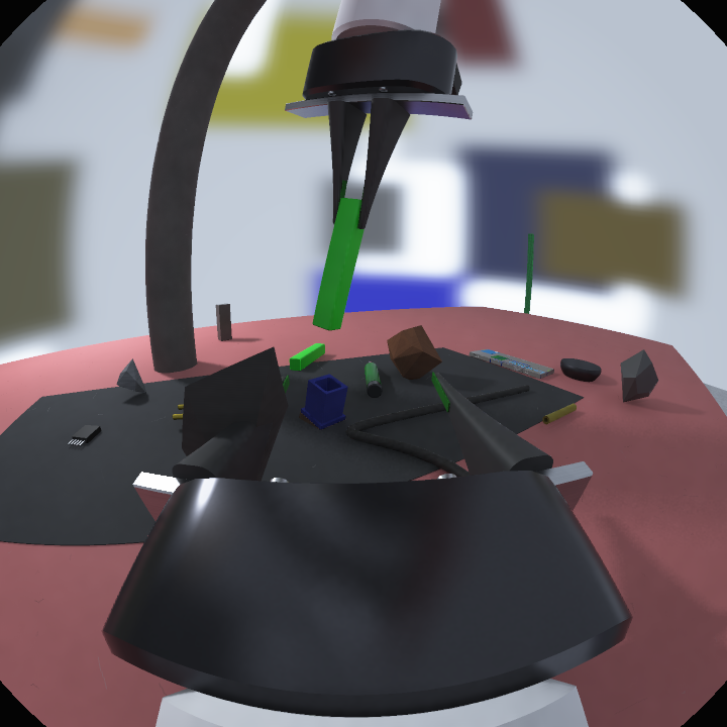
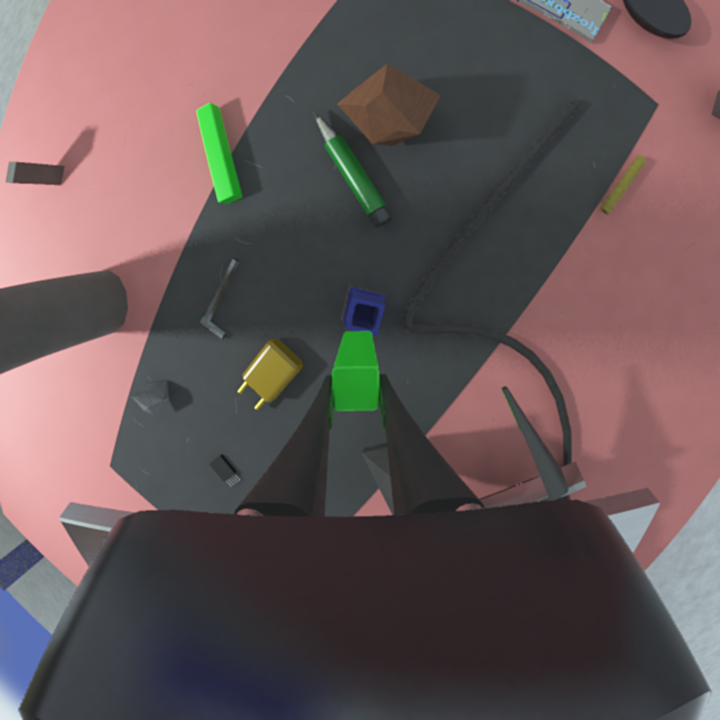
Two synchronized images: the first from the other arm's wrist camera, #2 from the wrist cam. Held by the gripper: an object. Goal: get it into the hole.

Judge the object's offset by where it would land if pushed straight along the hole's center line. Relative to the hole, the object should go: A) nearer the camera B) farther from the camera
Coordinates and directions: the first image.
B
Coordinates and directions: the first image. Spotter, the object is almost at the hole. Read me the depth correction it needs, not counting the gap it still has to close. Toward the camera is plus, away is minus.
-2 mm
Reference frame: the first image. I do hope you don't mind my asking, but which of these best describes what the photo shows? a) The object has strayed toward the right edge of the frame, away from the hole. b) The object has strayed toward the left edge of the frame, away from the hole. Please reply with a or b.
b
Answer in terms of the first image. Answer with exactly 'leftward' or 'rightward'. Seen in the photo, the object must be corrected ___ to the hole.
rightward
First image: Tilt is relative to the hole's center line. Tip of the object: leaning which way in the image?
Left
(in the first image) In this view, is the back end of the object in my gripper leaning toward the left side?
No
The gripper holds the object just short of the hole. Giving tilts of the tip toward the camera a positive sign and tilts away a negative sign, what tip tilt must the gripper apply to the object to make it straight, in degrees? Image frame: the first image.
-6.8°
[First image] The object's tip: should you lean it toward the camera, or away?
away
